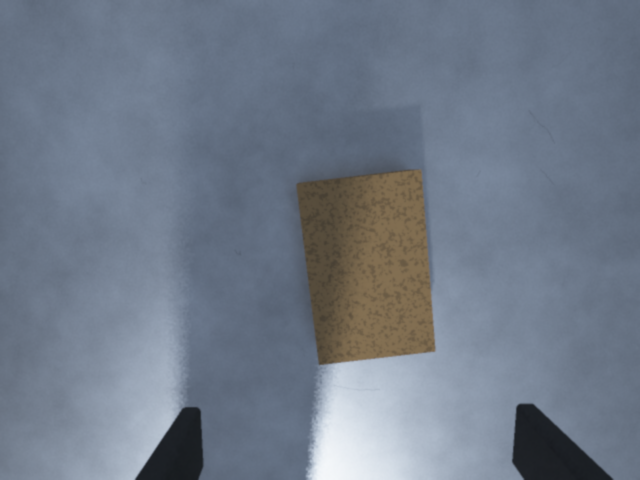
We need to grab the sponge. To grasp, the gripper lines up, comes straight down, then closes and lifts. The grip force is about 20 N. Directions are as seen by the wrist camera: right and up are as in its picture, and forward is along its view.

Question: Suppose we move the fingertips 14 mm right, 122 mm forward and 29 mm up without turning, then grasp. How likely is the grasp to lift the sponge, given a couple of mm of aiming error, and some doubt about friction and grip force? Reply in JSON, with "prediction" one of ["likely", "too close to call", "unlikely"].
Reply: {"prediction": "too close to call"}
